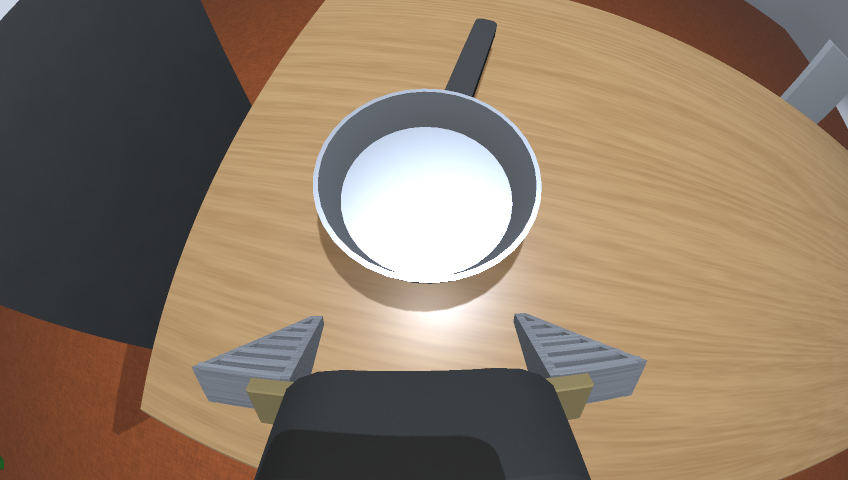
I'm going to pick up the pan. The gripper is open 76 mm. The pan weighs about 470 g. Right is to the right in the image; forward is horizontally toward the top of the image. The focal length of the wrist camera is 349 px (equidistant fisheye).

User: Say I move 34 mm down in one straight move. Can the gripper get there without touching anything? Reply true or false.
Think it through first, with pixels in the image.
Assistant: Path of the gripper's tip: (418, 320) to (418, 331)
Height above the table: 88 mm to 54 mm
Nothing is in the way.
Answer: true

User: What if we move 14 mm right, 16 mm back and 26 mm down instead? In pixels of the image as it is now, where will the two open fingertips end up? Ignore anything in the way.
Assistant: (365, 365) and (528, 359)

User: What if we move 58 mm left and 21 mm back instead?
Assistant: (198, 357) and (366, 371)
